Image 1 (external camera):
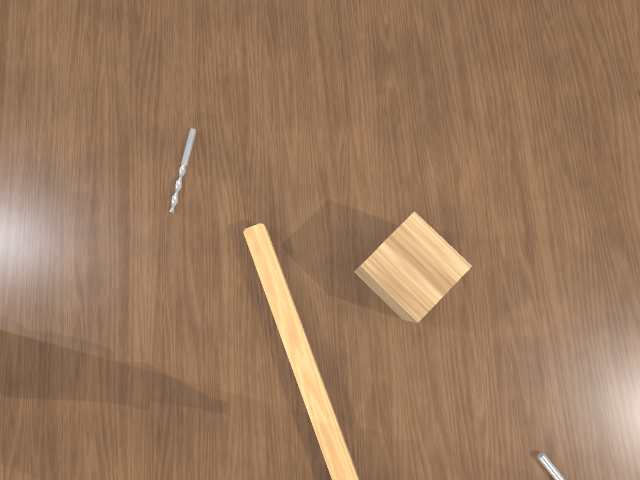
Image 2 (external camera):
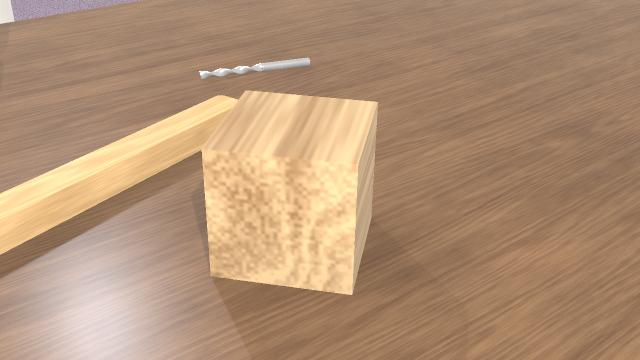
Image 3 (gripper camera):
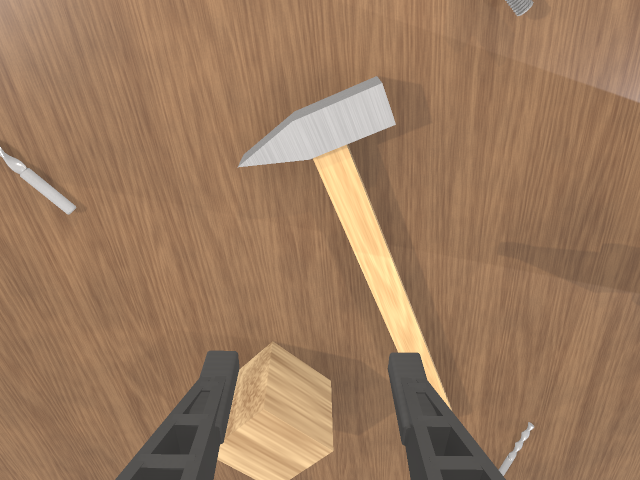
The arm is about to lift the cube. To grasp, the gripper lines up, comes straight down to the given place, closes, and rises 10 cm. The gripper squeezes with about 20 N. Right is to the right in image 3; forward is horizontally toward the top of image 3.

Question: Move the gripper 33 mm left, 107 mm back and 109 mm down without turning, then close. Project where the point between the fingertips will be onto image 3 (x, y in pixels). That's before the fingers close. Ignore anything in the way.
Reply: (266, 357)

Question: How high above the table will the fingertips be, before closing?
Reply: 14 mm

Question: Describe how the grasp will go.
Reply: It slips out as the fingers close.

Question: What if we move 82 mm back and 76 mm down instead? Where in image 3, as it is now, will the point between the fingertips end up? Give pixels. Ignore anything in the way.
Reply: (316, 367)

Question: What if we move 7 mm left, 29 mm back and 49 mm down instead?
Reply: (300, 327)
